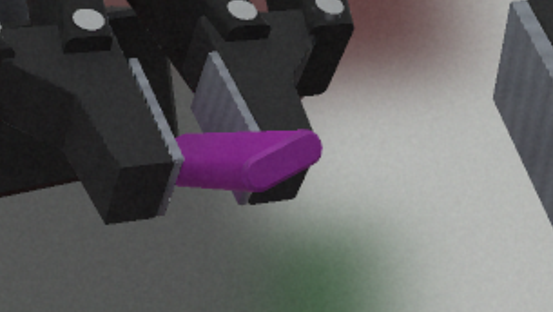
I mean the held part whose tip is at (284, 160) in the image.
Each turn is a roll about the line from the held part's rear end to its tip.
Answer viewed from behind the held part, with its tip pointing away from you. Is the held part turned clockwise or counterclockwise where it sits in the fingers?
clockwise
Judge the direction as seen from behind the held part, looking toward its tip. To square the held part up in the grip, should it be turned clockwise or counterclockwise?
counterclockwise
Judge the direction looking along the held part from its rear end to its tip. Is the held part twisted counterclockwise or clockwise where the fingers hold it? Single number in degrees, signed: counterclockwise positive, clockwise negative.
-18.8
